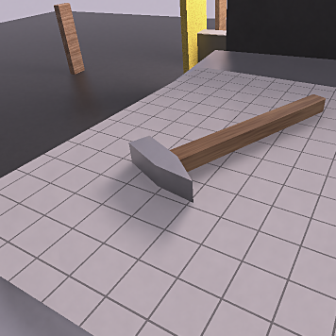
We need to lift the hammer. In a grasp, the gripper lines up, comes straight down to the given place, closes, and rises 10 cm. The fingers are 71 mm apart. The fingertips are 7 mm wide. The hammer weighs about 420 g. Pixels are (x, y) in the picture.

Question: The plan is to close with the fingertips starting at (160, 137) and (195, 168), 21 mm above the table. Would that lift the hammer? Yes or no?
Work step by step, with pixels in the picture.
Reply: Way in: clear.
Between the pads: nothing. They close 2 mm to the side of it.
Answer: No
